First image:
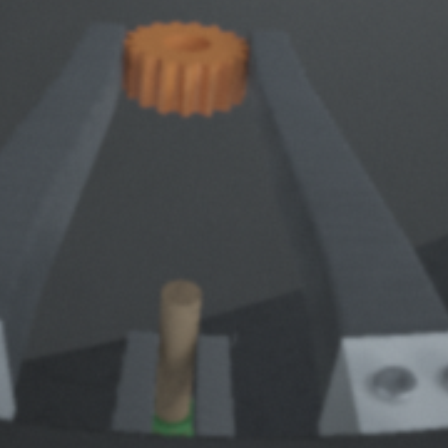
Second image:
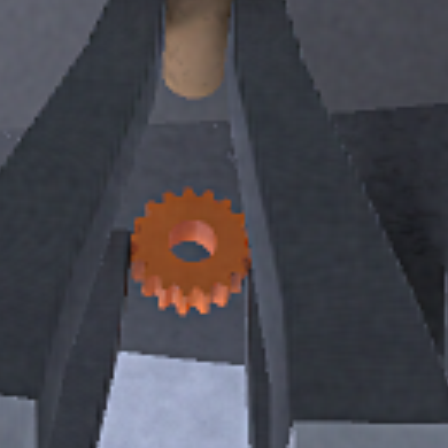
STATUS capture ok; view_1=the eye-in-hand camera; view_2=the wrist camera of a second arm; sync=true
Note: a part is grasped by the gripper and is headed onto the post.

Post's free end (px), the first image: [181, 293]
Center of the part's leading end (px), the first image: [183, 88]
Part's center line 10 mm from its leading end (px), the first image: [186, 49]
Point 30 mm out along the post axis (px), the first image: [187, 209]
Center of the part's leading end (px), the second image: [192, 240]
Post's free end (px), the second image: [193, 74]
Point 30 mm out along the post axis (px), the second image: [186, 160]
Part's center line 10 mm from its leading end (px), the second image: [189, 258]
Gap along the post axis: 65.3 mm
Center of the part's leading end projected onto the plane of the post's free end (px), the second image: [209, 77]
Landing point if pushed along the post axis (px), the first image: [170, 293]
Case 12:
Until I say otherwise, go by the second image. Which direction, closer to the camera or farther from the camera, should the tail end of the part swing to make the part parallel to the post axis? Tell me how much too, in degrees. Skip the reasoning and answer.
2° closer
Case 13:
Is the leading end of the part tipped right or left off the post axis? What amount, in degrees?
1° right
